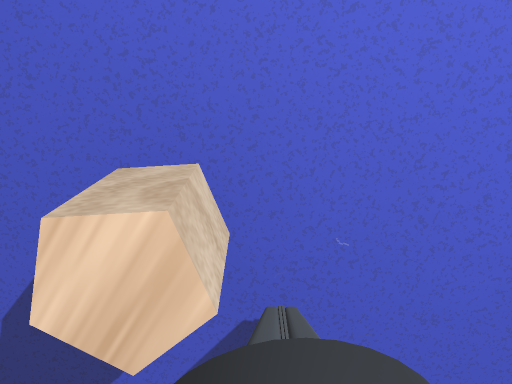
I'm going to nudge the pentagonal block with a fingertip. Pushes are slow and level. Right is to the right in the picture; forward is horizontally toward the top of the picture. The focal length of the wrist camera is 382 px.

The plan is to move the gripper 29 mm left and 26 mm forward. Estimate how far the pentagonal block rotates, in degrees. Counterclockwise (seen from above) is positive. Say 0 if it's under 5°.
0

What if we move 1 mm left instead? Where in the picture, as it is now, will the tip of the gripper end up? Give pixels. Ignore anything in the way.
(276, 327)

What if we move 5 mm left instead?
(265, 327)

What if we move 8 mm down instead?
(278, 312)
